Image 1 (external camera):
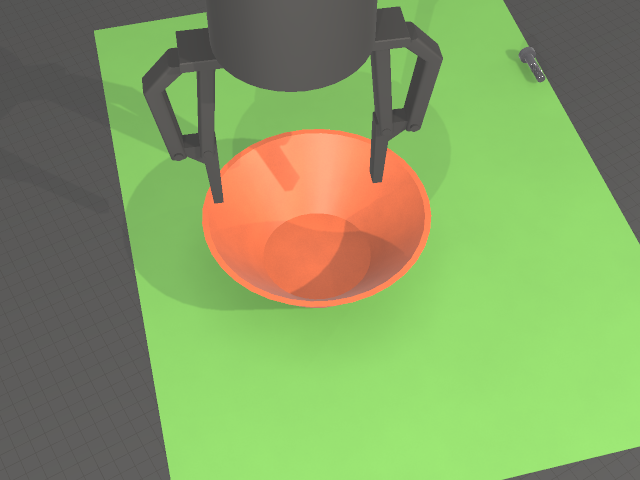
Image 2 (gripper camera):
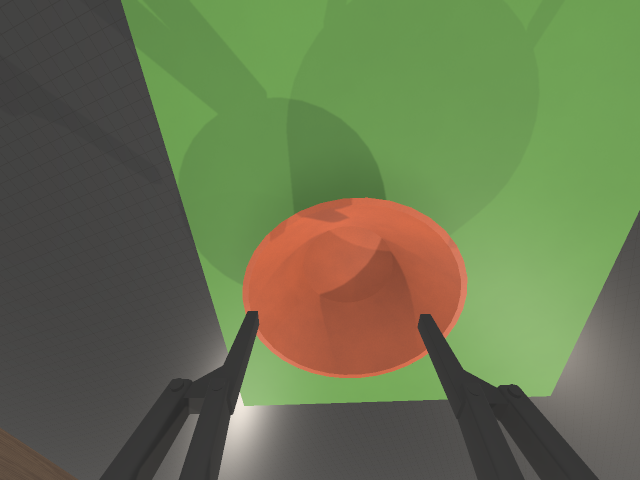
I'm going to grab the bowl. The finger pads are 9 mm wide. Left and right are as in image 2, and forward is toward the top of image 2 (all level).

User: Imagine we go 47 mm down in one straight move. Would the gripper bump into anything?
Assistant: Yes
